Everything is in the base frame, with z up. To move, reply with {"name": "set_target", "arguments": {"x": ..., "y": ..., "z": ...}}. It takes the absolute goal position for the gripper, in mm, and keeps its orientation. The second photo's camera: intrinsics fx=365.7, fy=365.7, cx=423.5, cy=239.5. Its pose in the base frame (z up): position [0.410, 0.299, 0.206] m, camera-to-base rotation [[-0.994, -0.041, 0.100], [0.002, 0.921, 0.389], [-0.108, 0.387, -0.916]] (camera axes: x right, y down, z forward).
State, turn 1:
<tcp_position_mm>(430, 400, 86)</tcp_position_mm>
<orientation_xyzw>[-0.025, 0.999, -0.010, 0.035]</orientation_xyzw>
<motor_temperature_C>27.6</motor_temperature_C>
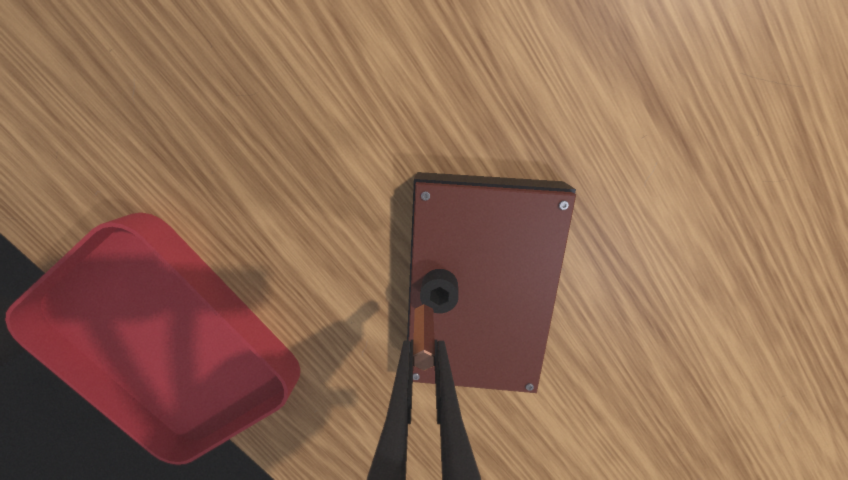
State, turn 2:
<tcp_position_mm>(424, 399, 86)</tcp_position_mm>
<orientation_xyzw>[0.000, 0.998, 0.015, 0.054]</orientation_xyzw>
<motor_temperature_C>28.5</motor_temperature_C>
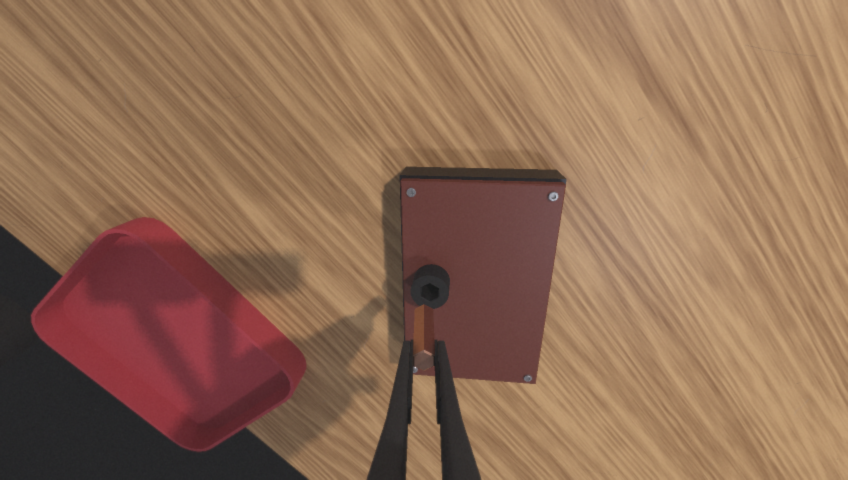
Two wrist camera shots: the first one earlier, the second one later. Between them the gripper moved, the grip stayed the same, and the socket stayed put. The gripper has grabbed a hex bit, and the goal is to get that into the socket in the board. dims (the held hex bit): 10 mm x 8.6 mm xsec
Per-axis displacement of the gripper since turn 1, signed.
(-6, -1, 0)
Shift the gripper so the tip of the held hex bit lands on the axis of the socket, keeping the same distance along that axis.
{"name": "set_target", "arguments": {"x": 423, "y": 399, "z": 86}}
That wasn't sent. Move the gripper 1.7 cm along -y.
{"name": "set_target", "arguments": {"x": 424, "y": 382, "z": 86}}
